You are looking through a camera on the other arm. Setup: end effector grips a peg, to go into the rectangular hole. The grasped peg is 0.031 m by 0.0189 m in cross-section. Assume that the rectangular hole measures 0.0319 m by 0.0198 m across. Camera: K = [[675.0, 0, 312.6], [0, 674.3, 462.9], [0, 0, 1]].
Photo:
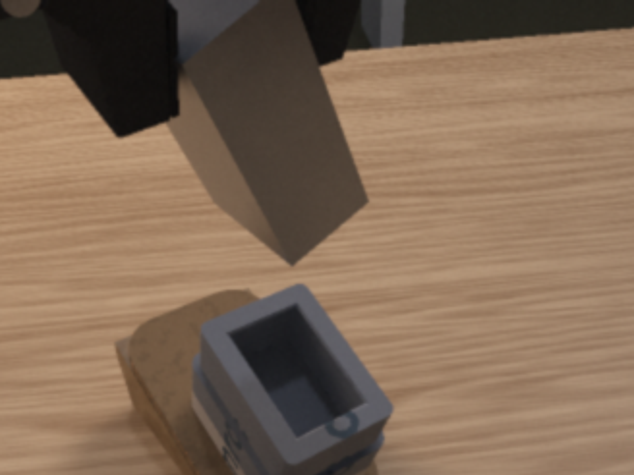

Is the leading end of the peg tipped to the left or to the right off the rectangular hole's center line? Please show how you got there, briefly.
Leading end at x=286, y=202
30 mm back along its center line: x=215, y=60
If it were straight, that would be at x=310, y=62
The difference has a component of 96.2 px to the left
At about 6.3 px/mm, that's 96.2 / 6.3 = 15.3 mm
Its rear end leans asin(15.3 / 30) = 31° that way, so its leading end points to the right
Final answer: right
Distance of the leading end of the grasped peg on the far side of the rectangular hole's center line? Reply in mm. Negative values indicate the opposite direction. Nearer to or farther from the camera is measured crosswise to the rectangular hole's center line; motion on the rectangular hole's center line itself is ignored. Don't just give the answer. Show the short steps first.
Leading end at x=286, y=202, rectangular hole at x=297, y=368
Gap along the axis ≈ 39.0 mm
Pushed straight in, it lands at x=267, y=318
Its miss has a component of 42.1 px further from the camera
Scale that way ≈ 3.37 px/mm
Offset = 42.1 / 3.37 = 12.5 mm
Final answer: 12.5
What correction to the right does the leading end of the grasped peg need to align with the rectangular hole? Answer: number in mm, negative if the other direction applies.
9.8
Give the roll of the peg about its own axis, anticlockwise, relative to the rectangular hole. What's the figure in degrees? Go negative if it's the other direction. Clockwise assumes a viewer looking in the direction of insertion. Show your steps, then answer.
Across its leading end, its midline runs from x=250, y=233 to x=322, y=172
Matched to the rectangular hole, that would run from x=249, y=231 to x=324, y=173
So it's rolled about 4° anticlockwise
Final answer: 4
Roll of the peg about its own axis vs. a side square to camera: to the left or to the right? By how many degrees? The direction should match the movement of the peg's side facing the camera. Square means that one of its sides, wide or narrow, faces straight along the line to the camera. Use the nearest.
17° right
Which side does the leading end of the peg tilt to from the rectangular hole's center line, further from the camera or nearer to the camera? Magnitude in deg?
1° nearer
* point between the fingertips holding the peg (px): x=209, y=60
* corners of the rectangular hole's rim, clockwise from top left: x=228, y=334, x=296, y=305, x=365, y=402, x=297, y=437
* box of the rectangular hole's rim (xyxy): [228, 305, 365, 437]
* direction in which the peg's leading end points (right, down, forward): [0.35, 0.46, 0.81]
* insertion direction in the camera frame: [-0.16, 0.40, 0.90]
